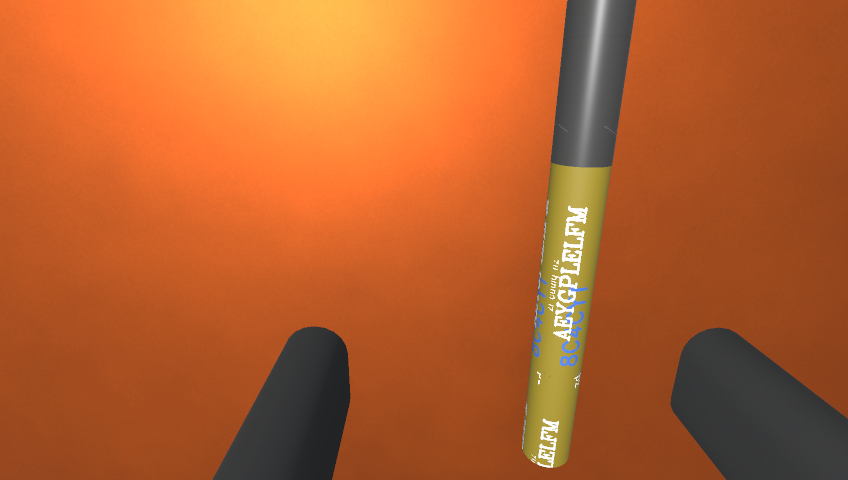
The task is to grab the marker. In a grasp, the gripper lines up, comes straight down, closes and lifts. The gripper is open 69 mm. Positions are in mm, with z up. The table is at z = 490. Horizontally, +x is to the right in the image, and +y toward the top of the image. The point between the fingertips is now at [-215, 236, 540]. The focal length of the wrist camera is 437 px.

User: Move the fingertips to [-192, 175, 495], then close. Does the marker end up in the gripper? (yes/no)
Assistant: yes
